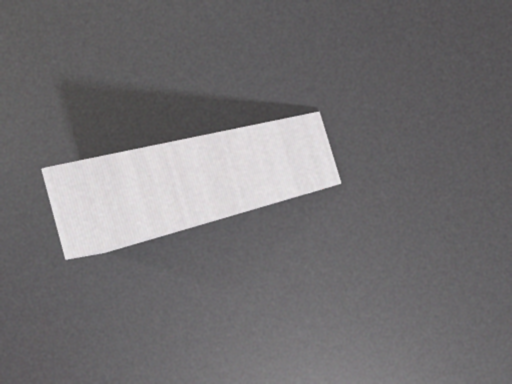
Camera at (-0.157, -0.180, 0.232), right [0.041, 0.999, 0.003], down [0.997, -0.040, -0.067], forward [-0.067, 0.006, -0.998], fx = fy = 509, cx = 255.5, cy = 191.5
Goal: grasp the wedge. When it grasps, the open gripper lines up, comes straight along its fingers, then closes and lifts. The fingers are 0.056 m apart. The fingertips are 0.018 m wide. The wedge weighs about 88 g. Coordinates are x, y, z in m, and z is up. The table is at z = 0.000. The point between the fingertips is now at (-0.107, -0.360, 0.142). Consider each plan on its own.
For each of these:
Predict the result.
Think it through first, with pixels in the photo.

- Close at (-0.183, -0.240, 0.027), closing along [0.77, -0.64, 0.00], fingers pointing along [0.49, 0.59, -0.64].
Open fingertips: (59, 222) and (145, 112)
Their height above the table: 0.027 m
Way in: clear.
The fingers overlap it by 0.021 m from their tips.
They meet a corner or a slope.
That's too steep for friction to hold.
Answer: It slips out as the fingers close.

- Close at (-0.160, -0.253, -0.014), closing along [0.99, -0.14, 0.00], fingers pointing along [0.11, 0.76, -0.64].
Open fingertips: (96, 284) and (110, 168)
Their height above the table: -0.014 m
Way in: a finger hits the table at (38, 156).
Answer: A finger hits the table on the way in.

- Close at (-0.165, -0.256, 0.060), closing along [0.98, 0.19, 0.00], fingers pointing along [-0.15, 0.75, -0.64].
Open fingertips: (12, 132) and (45, 294)
Their height above the table: 0.060 m
Way in: clear.
Between the pads: nothing. They close 0.010 m short of it.
Answer: The fingers miss it, and close on air.

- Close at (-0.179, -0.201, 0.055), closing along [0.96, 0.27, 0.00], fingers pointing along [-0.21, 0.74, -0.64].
Open fingertips: (167, 90) and (215, 241)
Their height above the table: 0.055 m
Way in: clear.
Between the pads: nothing. They close 0.018 m to the side of it.
Answer: The fingers miss it, and close on air.
